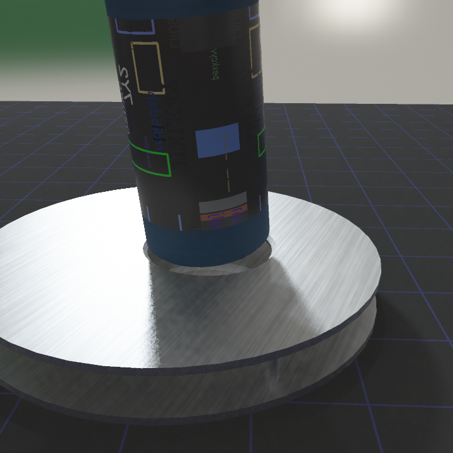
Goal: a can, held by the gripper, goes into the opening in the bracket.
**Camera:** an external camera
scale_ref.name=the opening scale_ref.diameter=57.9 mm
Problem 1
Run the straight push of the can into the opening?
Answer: Not yet. Swing the can's top 5° right and 6° to the far side, pivoting on its bottom. Shift the can 2 mm to the far side. Then guide it straight in.
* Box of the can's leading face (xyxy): [152, 209, 265, 267]
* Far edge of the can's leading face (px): (207, 209)
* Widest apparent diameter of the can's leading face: 114 px
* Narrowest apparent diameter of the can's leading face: 56 px
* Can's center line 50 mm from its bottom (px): (196, 131)
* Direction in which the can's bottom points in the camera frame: [0.08, 0.87, 0.48]
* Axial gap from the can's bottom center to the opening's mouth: 6 mm
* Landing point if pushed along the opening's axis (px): (208, 247)
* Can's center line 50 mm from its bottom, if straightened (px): (206, 127)
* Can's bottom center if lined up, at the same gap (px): (209, 233)
